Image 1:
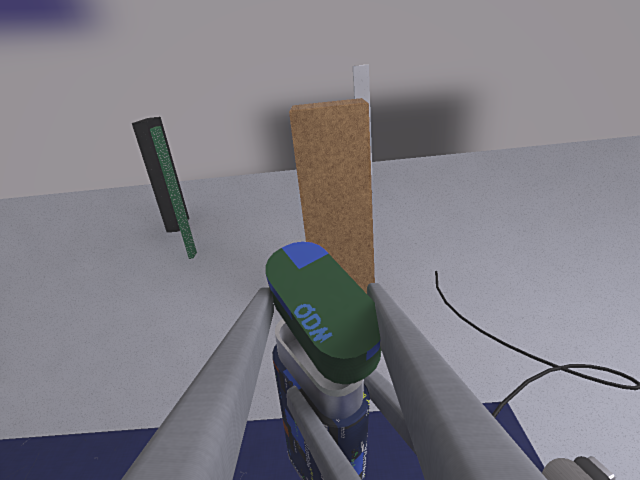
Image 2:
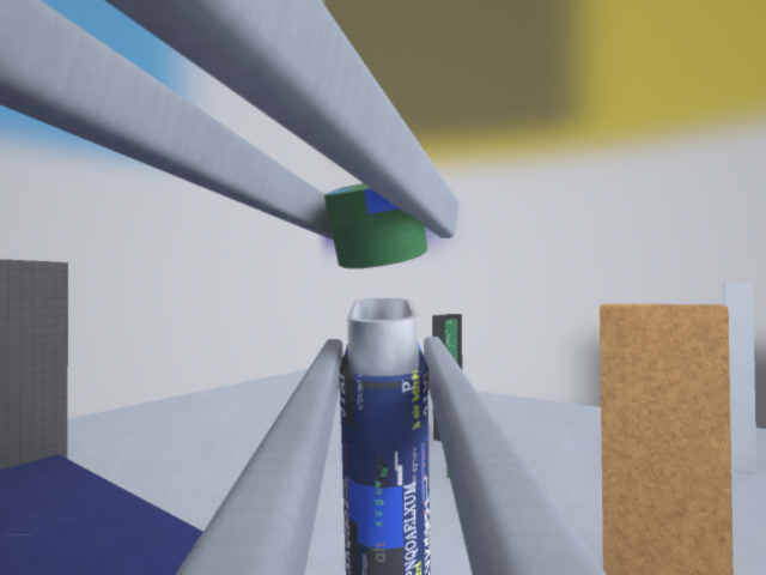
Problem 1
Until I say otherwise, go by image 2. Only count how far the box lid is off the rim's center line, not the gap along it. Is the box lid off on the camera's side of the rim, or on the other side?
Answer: the camera's side
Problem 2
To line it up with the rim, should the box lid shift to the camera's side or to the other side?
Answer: the other side
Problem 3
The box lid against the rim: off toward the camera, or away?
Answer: toward the camera
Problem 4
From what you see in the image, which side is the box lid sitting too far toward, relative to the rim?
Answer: The right
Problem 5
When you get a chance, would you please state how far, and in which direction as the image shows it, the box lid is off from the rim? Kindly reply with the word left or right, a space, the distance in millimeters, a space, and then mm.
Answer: right 1.1 mm
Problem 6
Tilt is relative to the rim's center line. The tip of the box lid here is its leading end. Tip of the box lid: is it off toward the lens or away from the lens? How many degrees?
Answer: Away from the lens, 9.5°
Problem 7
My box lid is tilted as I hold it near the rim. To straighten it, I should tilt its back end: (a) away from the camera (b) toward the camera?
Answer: a
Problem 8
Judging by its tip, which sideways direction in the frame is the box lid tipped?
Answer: Right
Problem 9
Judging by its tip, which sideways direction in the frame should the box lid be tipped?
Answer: Left
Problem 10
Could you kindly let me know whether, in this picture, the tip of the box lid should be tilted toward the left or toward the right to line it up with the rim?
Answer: The tip should be tilted toward the left.
